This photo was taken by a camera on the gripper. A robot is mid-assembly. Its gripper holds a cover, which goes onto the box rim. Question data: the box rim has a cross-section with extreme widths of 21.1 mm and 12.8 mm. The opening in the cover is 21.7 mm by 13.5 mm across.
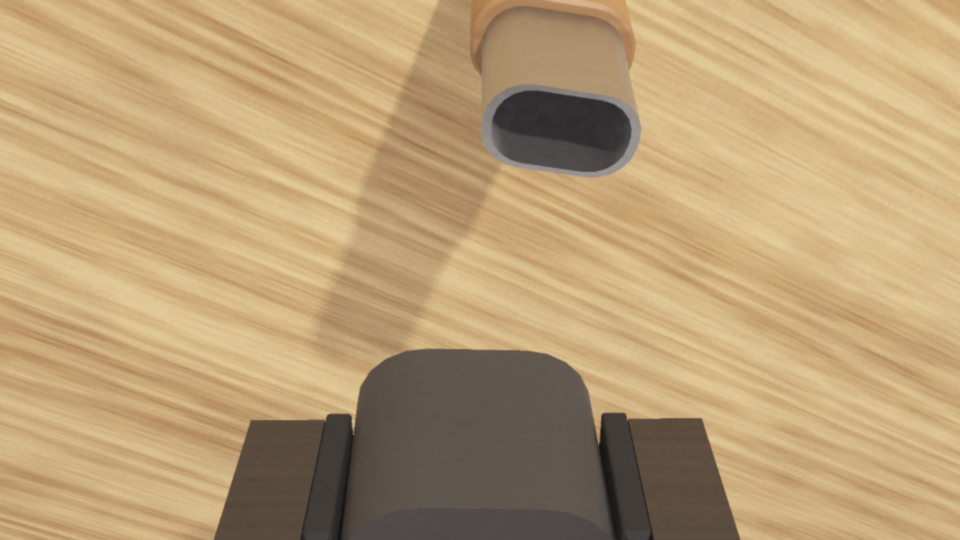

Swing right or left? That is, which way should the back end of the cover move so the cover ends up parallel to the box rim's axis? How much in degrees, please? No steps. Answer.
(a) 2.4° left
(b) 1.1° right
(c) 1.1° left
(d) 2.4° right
a
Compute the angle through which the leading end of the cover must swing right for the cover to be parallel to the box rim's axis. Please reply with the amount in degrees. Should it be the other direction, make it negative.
2.4
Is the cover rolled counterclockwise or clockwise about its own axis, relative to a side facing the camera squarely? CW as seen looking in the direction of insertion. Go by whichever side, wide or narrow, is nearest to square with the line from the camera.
clockwise
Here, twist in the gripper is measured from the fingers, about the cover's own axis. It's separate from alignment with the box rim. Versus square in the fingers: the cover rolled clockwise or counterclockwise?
clockwise
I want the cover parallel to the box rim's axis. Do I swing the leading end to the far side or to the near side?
near side
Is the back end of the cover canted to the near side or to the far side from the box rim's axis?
near side
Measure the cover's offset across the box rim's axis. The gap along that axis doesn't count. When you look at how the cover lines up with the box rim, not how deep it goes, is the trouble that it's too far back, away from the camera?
Yes
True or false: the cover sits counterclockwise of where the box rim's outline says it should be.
True.
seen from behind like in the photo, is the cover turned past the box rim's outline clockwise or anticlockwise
anticlockwise
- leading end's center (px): (473, 408)
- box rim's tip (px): (561, 132)
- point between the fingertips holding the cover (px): (476, 459)
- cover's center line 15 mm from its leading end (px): (477, 515)
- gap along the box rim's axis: 42.3 mm
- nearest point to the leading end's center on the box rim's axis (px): (584, 360)
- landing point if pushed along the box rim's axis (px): (477, 176)
